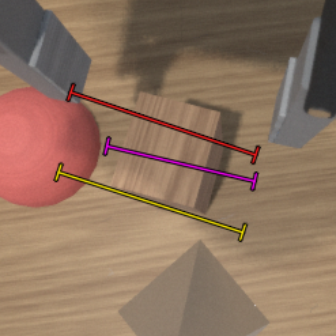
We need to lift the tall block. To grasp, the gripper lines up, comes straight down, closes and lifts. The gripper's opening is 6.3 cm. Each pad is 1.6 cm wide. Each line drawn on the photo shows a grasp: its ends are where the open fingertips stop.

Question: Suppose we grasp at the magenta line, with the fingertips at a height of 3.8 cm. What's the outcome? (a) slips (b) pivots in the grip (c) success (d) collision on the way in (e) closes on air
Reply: c
